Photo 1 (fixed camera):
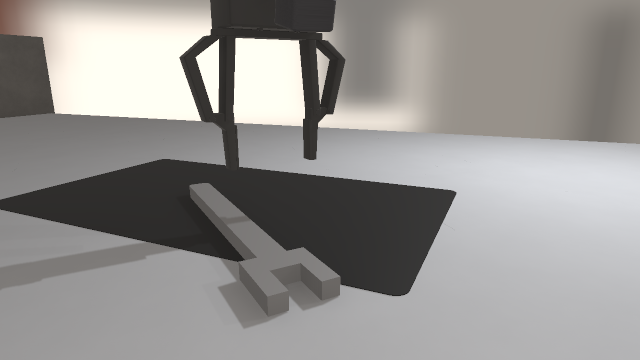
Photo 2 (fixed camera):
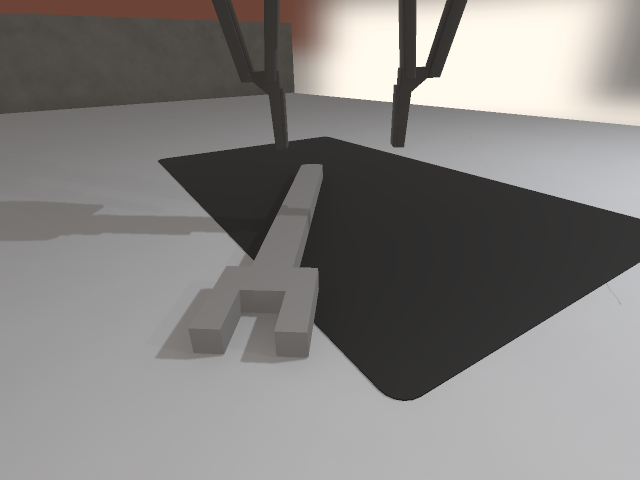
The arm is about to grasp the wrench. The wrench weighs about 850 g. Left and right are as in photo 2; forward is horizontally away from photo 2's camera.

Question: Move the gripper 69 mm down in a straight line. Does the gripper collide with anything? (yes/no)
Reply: yes
